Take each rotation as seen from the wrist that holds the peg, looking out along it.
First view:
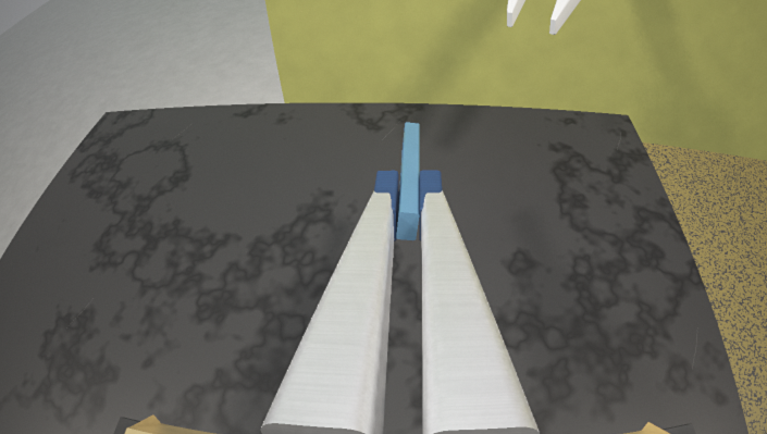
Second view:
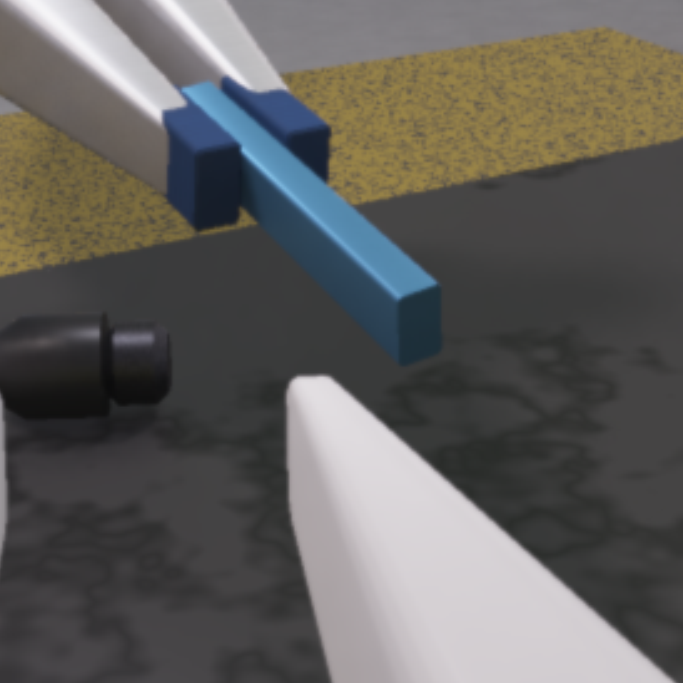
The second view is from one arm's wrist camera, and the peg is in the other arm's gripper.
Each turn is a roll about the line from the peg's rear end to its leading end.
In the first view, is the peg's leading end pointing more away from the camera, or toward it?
away
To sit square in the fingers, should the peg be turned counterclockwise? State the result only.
yes
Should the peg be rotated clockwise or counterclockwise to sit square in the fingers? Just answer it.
counterclockwise
